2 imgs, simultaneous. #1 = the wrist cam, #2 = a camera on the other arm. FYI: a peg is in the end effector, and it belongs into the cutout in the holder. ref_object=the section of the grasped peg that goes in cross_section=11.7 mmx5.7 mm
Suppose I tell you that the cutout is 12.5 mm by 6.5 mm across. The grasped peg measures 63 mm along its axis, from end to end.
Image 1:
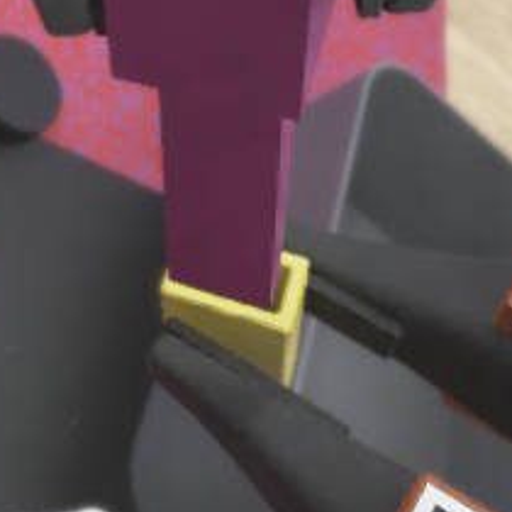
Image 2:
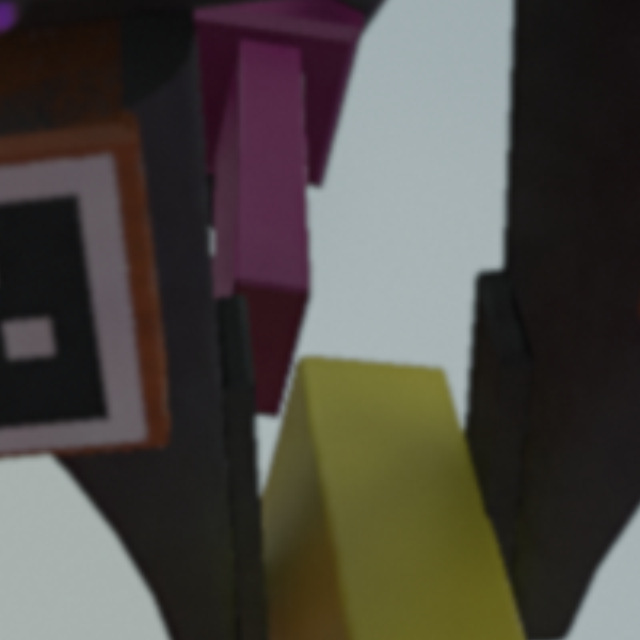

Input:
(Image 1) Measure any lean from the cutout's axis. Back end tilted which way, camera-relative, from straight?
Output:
Away from the camera.
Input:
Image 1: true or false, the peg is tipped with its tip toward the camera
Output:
true
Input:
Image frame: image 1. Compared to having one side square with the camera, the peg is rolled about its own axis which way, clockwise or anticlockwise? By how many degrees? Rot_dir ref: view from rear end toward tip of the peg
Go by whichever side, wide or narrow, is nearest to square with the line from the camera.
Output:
clockwise, 14°
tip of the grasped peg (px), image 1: (224, 275)
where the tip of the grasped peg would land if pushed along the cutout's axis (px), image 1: (224, 312)
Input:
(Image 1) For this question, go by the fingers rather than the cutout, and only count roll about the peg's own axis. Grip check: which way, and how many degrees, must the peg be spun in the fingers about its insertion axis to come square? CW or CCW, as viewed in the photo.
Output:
CCW 21°
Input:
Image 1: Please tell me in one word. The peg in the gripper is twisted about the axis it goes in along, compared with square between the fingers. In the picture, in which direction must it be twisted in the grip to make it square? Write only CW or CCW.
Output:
CCW
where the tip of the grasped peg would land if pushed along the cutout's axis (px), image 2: (271, 444)
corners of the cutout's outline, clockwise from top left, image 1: (192, 237), (291, 266), (278, 314), (178, 282)
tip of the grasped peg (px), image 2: (257, 352)
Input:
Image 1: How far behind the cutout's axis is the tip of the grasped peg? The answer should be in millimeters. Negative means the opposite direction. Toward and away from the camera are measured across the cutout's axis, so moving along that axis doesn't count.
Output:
-5.1
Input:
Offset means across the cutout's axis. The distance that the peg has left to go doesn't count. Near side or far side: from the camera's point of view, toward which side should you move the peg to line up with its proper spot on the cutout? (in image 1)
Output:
Far side
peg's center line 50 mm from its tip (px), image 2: (257, 74)
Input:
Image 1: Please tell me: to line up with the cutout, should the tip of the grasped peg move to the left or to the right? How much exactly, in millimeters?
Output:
right, 1.2 mm
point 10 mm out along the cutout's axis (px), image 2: (328, 369)
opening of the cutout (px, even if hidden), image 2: (344, 452)
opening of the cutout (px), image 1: (234, 274)
